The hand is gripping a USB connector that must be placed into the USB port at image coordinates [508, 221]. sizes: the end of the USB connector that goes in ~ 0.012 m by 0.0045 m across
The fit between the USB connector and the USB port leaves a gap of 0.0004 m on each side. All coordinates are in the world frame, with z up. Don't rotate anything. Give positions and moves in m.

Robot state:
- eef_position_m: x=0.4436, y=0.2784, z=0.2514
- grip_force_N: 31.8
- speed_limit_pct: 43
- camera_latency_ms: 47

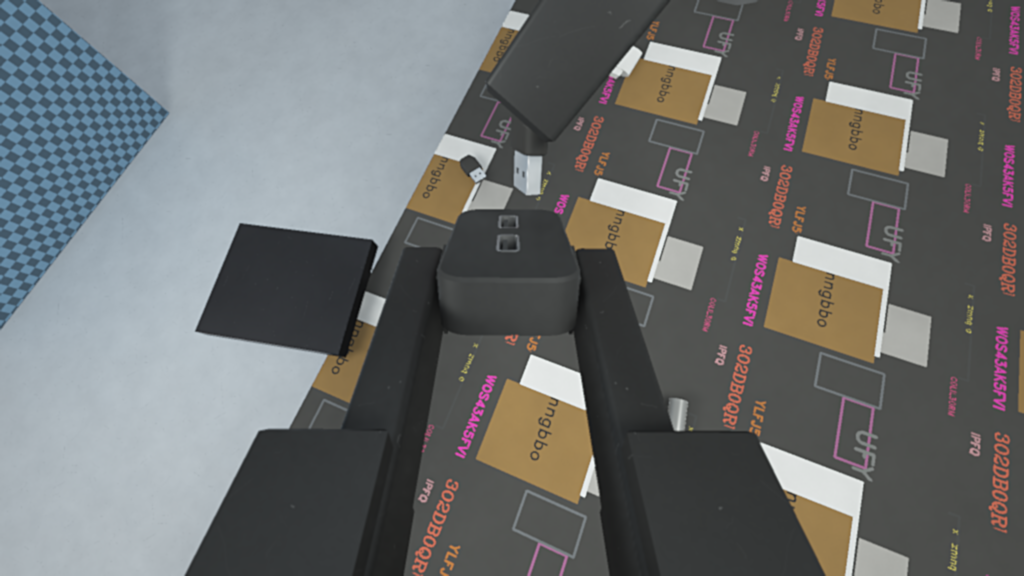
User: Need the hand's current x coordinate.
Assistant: 0.4436 m

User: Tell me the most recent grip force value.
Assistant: 31.8 N
